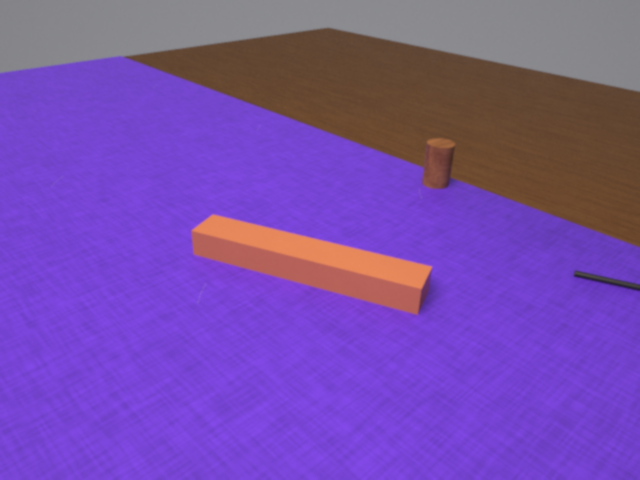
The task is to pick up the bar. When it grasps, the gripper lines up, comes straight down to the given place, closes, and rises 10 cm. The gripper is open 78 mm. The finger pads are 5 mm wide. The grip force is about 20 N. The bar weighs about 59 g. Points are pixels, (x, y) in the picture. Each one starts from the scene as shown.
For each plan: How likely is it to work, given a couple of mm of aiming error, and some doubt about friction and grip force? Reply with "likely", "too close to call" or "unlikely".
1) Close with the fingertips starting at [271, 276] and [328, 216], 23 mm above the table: unlikely
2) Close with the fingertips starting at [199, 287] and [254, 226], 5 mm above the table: likely
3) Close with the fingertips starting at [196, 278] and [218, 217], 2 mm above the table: too close to call
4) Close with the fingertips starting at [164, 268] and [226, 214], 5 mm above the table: unlikely
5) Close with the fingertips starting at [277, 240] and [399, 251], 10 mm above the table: unlikely
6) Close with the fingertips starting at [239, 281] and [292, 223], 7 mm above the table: likely
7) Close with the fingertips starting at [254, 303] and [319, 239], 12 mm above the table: likely
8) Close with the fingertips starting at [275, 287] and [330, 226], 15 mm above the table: likely
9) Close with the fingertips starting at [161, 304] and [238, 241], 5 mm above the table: unlikely
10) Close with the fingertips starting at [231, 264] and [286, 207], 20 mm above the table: unlikely
